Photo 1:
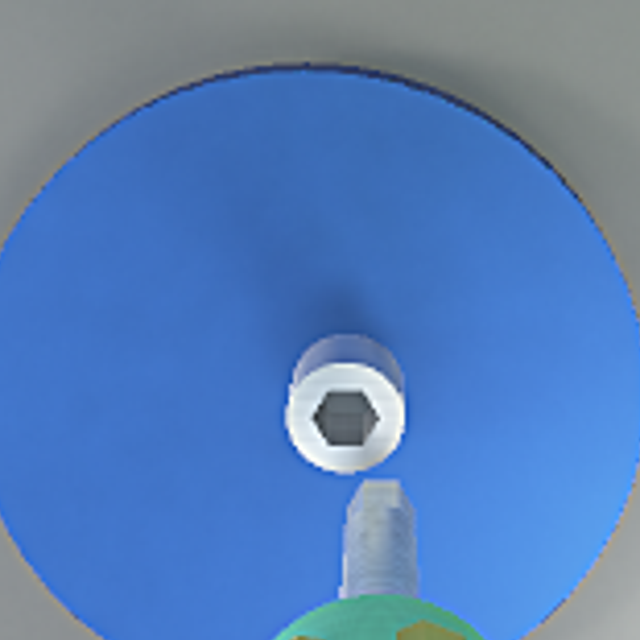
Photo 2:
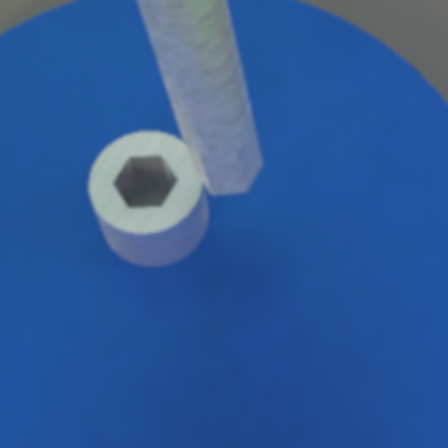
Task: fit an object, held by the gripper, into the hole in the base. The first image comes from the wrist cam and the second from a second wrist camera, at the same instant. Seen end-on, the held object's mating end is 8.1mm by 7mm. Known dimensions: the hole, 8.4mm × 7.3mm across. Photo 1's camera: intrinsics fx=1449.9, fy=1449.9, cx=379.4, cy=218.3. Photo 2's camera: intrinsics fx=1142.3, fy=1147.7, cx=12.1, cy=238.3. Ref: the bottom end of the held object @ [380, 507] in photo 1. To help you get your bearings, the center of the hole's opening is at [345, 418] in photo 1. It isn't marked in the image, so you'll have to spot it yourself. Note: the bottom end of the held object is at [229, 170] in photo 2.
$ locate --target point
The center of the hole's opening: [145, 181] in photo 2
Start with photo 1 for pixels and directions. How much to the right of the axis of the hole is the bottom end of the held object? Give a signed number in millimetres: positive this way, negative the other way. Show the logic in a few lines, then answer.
Leading end at [380, 507], hole at [345, 418]
Gap along the axis ≈ 4.2 mm
Pushed straight in, it lands at [380, 492]
Its miss has a component of 38.1 px right
Scale that way ≈ 8.18 px/mm
Offset = 38.1 / 8.18 = 4.7 mm
So: 4.7
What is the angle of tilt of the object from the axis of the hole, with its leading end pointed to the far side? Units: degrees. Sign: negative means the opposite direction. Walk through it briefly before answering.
If it were straight, the object would be seen about 26° from end-on
It's seen about 20° from end-on
Its back end leans 26 - 20 = 6° to the near side, so its leading end points to the far side
So: 6
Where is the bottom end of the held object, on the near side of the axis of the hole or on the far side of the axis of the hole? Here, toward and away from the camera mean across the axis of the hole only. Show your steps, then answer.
Photo 1: leading end at [380, 507], hole at [345, 418]
Photo 2: leading end at [229, 170], hole at [145, 181]
Let g be the gap along the axis, d the offset away from photo 1's camera, and s the offset to the right in photo 1
s ≈ 4.7 mm
In photo 1 it looks 10.3 mm out along the axis: 0.38 g + 0.92 d - 0.03 s = 10.3
In photo 2 it looks -1.3 mm out along the axis: 0.46 g - 0.64 d + 0.62 s = -1.3
Solving: g = 4.2 mm, d = 9.6 mm
So: Far side
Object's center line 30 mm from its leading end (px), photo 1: [380, 612]
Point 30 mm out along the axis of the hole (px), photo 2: [110, 50]
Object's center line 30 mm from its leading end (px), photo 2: [186, 17]
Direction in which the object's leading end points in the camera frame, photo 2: [0.30, 0.45, 0.84]
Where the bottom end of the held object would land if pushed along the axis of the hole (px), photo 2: [231, 185]
